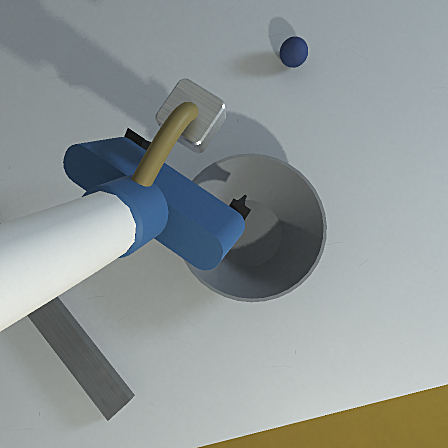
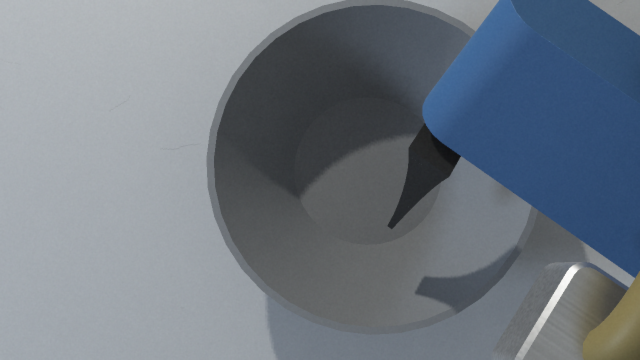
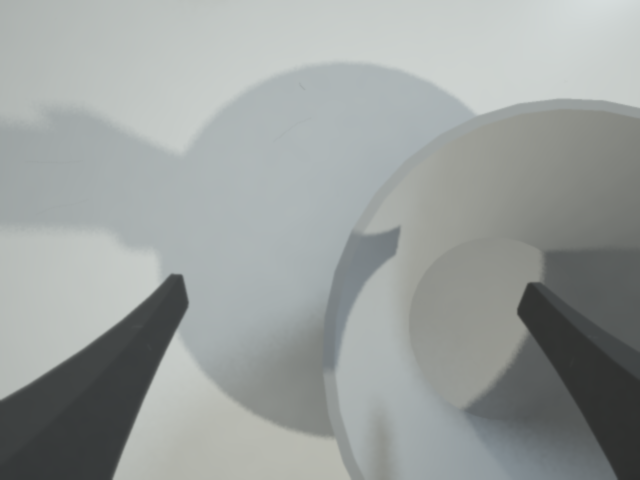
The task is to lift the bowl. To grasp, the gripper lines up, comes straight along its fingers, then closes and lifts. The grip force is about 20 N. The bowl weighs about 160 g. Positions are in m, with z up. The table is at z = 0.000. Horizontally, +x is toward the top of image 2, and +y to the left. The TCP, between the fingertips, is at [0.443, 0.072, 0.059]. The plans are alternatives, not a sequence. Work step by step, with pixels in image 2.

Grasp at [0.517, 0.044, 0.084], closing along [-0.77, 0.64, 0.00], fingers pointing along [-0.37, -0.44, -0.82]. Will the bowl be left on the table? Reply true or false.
Open fingertips: [487, 198] and [628, 28]
Their height above the table: 0.084 m
Way in: clear.
Between the pads: nothing. They close 0.032 m short of it.
Answer: true

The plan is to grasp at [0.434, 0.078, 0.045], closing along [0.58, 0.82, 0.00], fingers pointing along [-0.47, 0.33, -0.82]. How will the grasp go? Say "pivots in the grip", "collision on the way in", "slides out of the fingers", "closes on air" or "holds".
Open fingertips: [380, 238] and [544, 355]
Their height above the table: 0.045 m
Way in: clear.
The fingers overlap it by 0.015 m from their tips.
Width at the pads: 0.013 m
Once gripped, the pads press on it about 25° from head-on.
Weight: about 160 g
Center of mass: [370, 168]
That's more twist than the pads can resist.
Answer: pivots in the grip
